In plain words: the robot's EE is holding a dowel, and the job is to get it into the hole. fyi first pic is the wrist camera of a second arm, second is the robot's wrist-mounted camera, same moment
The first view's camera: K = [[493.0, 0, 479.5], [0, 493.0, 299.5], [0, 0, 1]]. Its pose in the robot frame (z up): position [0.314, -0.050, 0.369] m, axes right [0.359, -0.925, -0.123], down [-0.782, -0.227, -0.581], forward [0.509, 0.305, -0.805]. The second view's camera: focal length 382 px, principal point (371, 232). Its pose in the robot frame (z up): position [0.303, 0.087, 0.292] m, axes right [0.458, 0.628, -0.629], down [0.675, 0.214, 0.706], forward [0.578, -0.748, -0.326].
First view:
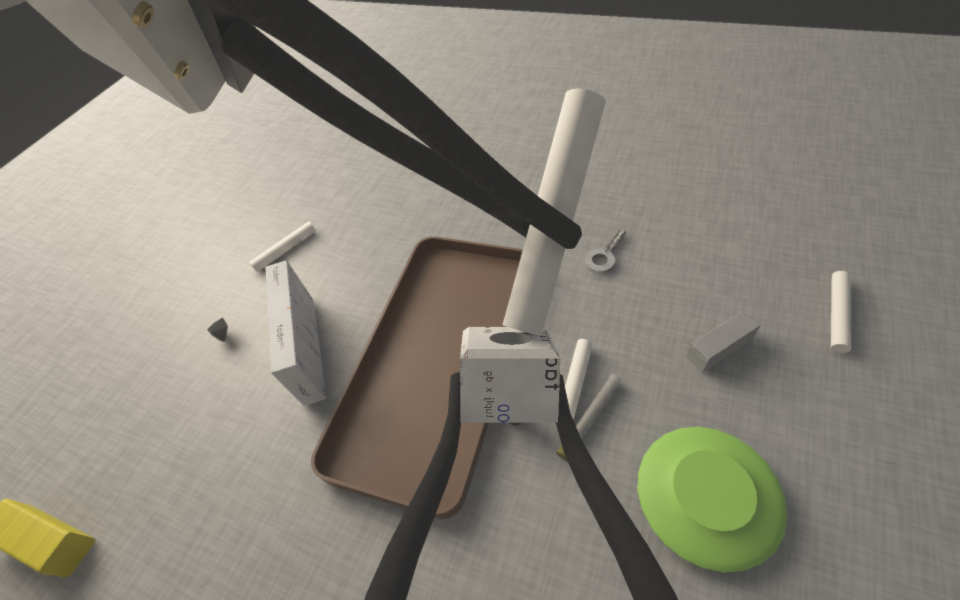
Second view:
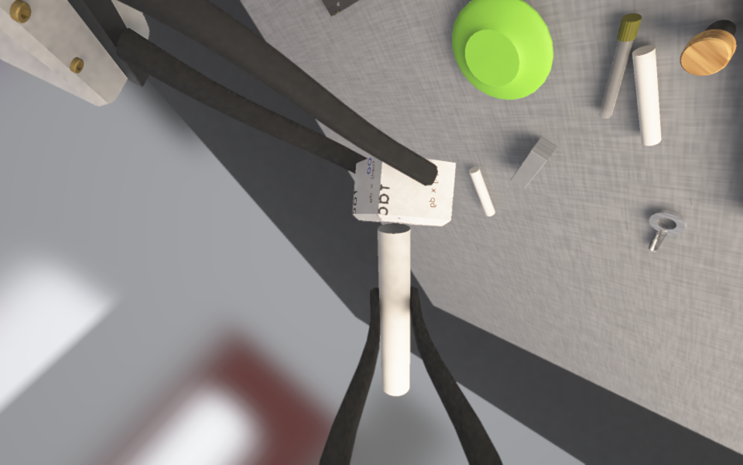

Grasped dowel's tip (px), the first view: (522, 330)
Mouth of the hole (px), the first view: (510, 338)
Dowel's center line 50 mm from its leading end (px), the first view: (564, 175)
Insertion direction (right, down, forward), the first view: [0.00, 0.97, 0.23]
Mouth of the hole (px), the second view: (394, 222)
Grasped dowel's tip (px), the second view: (393, 228)
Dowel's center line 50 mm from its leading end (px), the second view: (395, 339)
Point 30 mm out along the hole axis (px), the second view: (388, 302)
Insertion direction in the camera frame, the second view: [0.08, -1.00, -0.02]
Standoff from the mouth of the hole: 2 mm
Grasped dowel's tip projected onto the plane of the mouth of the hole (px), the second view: (394, 222)
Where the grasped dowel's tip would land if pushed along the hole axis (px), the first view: (521, 336)

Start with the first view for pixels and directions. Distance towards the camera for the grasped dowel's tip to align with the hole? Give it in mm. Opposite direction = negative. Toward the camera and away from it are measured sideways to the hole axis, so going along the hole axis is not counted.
2

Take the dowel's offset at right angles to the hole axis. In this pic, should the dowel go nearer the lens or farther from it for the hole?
Nearer

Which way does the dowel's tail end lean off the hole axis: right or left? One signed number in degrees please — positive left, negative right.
-14

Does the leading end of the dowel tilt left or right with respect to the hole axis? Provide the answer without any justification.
Left

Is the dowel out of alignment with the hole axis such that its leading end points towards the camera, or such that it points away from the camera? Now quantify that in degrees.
Towards, 13 degrees

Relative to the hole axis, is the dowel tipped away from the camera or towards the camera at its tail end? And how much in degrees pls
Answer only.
Away, 13 degrees

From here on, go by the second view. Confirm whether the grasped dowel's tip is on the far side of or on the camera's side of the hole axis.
Far side

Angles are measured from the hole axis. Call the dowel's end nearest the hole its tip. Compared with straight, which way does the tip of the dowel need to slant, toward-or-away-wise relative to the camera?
Away from the camera

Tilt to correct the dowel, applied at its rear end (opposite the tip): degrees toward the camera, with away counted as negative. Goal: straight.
19°

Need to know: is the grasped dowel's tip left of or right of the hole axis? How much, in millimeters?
0 mm
